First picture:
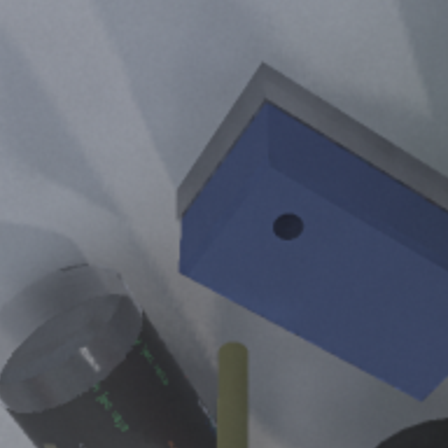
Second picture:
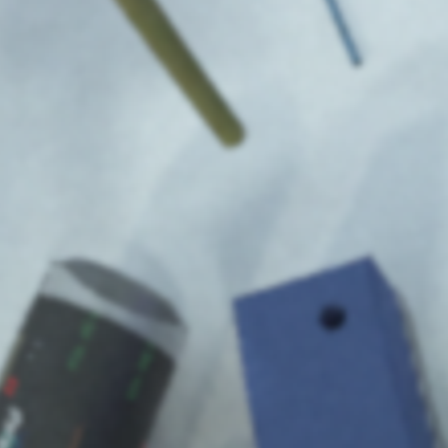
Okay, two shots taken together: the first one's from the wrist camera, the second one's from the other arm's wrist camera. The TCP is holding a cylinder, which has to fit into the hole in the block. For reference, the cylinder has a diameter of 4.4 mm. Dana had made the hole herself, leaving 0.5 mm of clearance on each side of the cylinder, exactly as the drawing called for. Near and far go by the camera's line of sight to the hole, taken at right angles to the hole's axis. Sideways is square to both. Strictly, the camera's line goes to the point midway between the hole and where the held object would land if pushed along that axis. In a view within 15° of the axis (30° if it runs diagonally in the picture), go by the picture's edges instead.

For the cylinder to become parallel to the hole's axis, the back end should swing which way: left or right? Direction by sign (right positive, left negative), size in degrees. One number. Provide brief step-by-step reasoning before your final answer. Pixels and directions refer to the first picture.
Tip at (233, 350)
20 mm back along its center line: (232, 445)
If it were straight, that would be at (232, 444)
The difference has a component of 0.0 px right
At about 7.35 px/mm, that's 0.0 / 7.35 = 0.0 mm
Its back end leans asin(0.0 / 20) = 0° that way
=> 0
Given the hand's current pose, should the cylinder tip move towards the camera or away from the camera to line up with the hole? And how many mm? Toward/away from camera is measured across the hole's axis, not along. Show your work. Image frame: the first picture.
The first picture: tip at (233, 350), hole at (288, 226)
The second picture: tip at (234, 137), hole at (332, 317)
Let g be the gap along the axis, d the offset away from the first picture's camera, and s the offset to the right in the first picture
s ≈ -9.1 mm
In the first picture it looks 17.2 mm out along the axis: 0.56 g + 0.83 d + 0.03 s = 17.2
In the second picture it looks 6.1 mm across the axis (right is positive): -0.99 d + 0.13 s = 6.1
Solving: g = 42.1 mm, d = -7.4 mm
=> away, 7.4 mm
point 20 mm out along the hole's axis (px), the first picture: (291, 297)
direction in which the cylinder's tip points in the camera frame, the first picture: [0.01, -0.74, 0.67]
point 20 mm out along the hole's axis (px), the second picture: (293, 271)
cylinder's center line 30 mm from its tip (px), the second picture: (142, 9)
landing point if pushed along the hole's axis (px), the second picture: (325, 259)
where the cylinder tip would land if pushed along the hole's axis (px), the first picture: (234, 191)
